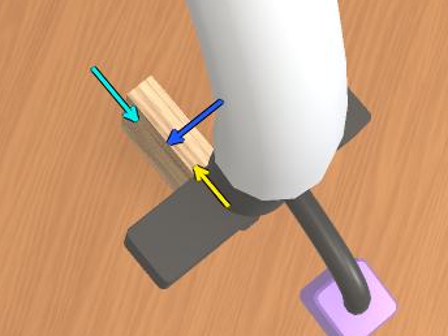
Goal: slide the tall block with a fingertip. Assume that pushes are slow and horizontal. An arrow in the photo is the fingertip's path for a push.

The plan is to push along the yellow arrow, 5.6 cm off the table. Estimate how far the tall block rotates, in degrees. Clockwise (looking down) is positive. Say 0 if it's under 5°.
0
